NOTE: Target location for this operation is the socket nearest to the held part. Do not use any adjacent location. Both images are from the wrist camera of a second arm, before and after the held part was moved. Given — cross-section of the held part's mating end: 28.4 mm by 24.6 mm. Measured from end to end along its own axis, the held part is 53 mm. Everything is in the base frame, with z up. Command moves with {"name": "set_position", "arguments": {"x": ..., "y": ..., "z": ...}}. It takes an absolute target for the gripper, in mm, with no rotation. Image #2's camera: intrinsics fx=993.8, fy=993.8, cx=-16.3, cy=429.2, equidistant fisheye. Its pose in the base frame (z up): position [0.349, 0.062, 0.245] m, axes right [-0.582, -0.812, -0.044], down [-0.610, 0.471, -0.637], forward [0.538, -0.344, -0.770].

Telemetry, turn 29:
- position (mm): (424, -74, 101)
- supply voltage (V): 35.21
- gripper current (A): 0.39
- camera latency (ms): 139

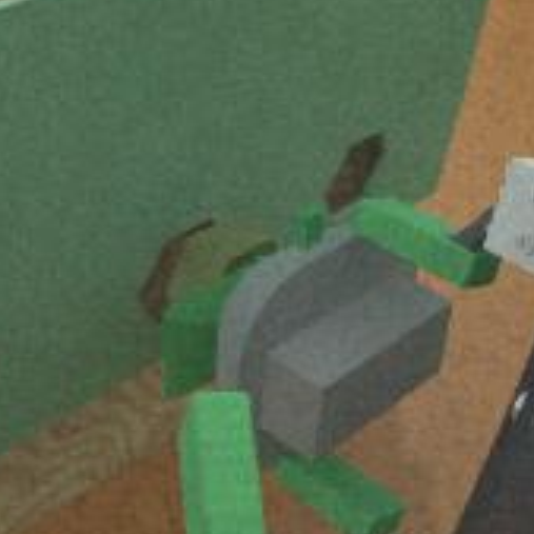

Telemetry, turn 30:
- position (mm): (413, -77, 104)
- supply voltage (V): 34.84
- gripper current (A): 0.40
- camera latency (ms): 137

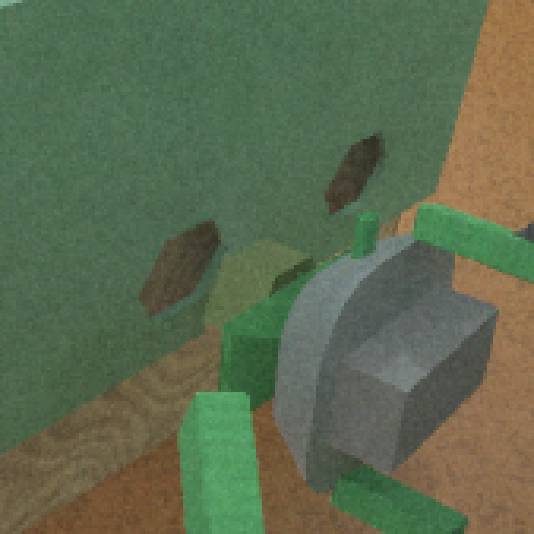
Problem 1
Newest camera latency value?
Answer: 137 ms
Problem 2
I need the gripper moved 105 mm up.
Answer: {"name": "set_position", "arguments": {"x": 413, "y": -77, "z": 209}}
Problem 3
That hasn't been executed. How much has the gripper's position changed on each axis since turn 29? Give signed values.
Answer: (-11, -3, 3)
